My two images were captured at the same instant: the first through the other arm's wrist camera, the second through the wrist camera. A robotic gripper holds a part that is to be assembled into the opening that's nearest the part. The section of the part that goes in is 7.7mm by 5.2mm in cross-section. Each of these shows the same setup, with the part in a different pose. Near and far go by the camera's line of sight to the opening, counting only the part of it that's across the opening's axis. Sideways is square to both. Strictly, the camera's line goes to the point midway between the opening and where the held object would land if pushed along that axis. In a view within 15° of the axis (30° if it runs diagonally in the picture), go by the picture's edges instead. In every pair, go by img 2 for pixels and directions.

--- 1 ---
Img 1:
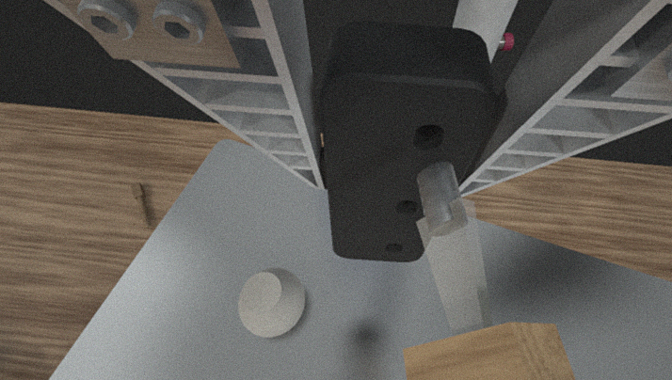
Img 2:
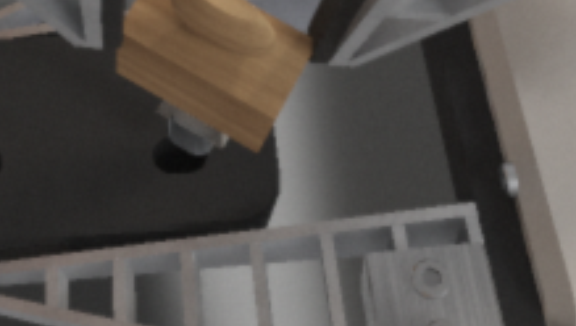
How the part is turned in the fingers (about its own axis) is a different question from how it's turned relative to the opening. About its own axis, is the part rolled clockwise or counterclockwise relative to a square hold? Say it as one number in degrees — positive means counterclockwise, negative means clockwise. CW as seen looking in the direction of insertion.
-26
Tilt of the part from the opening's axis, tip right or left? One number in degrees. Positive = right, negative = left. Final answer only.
-2
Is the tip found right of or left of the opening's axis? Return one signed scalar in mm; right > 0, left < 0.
1
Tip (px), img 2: (191, 134)

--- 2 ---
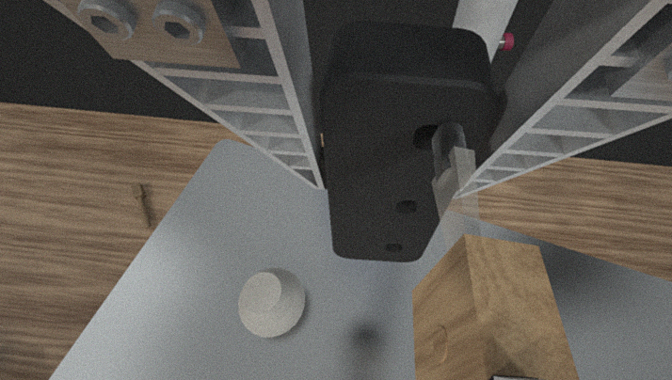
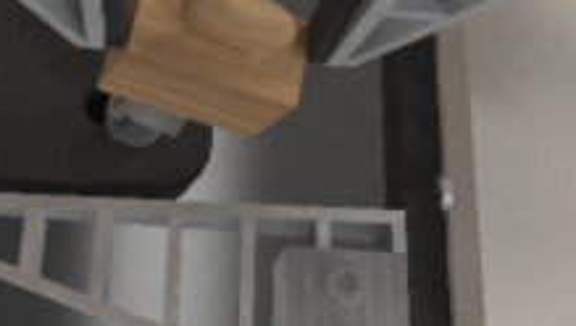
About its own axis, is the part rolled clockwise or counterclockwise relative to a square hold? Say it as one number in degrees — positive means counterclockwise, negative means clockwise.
-10
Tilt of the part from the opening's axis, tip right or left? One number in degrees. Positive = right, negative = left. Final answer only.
-6
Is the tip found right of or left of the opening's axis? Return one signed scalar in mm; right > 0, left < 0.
4
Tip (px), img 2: (130, 127)

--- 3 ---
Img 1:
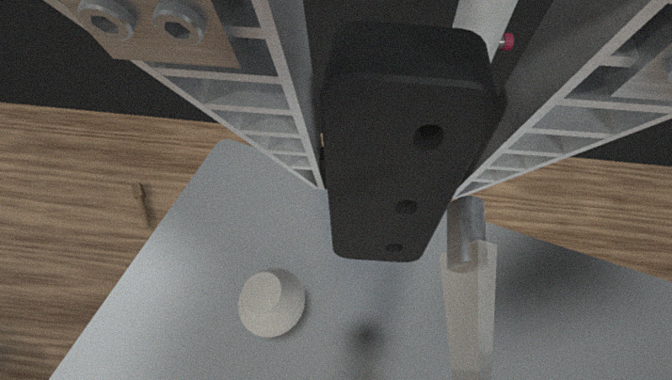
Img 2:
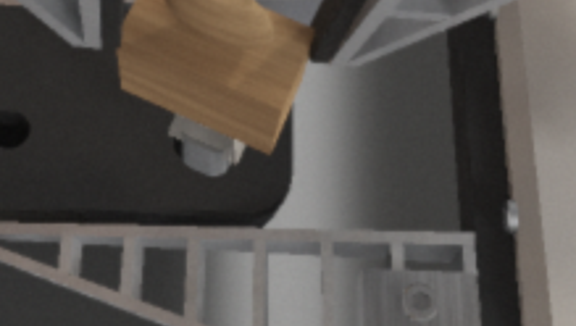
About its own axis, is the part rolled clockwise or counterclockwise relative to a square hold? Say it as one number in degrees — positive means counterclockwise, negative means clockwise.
-22
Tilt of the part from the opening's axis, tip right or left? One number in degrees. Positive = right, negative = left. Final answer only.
2
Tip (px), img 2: (205, 156)
